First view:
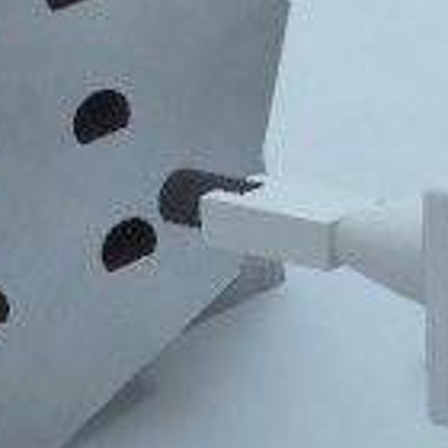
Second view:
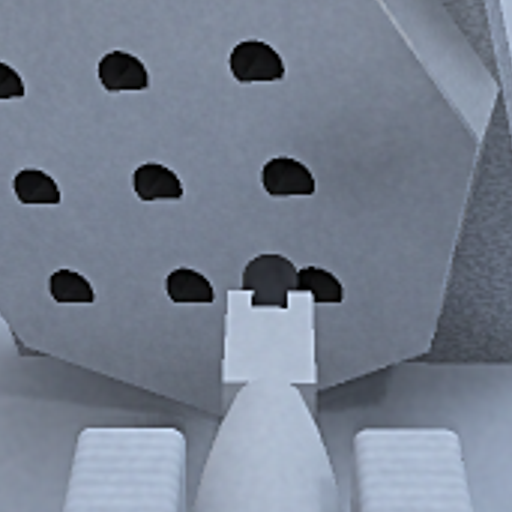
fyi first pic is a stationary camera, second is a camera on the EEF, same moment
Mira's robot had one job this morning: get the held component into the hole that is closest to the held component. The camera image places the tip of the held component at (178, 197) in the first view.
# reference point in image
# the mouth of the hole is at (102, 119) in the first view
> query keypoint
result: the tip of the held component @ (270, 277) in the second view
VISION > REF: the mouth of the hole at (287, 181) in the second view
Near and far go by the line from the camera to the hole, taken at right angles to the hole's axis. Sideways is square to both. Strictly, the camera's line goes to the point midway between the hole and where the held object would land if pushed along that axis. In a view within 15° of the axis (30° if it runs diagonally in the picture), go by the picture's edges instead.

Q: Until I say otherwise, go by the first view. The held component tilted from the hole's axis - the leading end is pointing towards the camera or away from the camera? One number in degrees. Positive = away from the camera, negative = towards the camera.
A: -10
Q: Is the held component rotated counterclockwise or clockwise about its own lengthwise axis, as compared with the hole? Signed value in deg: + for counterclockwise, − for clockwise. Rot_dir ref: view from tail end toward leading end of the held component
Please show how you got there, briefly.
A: Across its leading end, its midline runs from (177, 174) to (179, 220)
Matched to the hole, that would run from (173, 176) to (182, 218)
So it's rolled about 14° clockwise
Answer: -14
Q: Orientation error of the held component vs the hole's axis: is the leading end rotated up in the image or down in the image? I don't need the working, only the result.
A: down
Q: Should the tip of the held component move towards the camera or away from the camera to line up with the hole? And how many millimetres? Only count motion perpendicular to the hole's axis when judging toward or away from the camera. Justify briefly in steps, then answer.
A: The first view: leading end at (178, 197), hole at (102, 119)
The second view: leading end at (270, 277), hole at (287, 181)
Let g be the gap along the axis, d the offset away from the first view's camera, and s the offset downward in the first view
s ≈ 2.5 mm
In the first view it looks 10.3 mm out along the axis: 0.6 g + 0.8 d - 0.01 s = 10.3
In the second view it looks 3.3 mm across the axis (right is positive): 0.97 d - 0.24 s = 3.3
Solving: g = 11.8 mm, d = 4.0 mm
Answer: towards, 4.0 mm
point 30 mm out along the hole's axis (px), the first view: (268, 223)
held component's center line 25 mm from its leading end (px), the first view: (383, 241)
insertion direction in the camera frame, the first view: [-0.70, -0.32, 0.64]
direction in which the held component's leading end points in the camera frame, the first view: [-0.89, -0.15, 0.43]
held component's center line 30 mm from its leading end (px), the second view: (268, 465)
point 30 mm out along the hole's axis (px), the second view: (194, 353)
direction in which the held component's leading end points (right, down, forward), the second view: [-0.01, -0.30, 0.95]
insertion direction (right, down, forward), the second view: [0.30, -0.39, 0.87]
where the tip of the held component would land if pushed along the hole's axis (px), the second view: (301, 215)
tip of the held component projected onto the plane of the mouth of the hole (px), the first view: (115, 157)
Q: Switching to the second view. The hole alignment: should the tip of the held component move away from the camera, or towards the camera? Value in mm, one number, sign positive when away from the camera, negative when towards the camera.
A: -3.4
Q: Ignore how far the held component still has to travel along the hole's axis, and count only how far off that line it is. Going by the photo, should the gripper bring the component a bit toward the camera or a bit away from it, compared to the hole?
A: A bit toward the camera, 3.4 mm.
